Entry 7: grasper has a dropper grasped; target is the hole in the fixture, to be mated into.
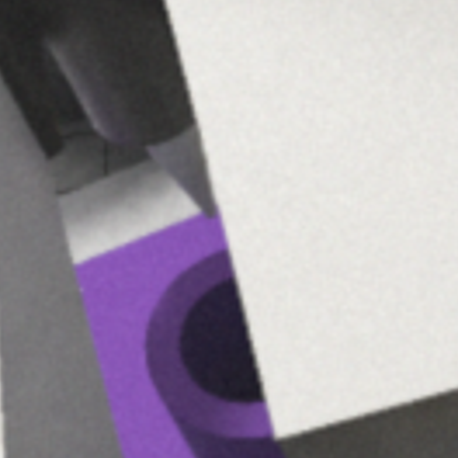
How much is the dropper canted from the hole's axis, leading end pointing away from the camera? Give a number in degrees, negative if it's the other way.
1
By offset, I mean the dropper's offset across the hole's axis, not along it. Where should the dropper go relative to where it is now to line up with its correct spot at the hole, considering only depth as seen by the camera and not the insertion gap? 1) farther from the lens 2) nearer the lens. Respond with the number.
2
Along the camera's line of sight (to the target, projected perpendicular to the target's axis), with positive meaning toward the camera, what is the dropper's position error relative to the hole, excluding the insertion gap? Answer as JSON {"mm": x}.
{"mm": -9.4}
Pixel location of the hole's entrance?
(250, 336)
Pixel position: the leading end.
(211, 212)
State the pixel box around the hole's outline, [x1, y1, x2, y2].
[179, 273, 324, 403]
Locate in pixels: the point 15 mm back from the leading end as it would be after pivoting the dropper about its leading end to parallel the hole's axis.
(157, 104)
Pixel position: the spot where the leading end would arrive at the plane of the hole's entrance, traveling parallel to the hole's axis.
(226, 243)
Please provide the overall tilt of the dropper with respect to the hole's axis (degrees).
1
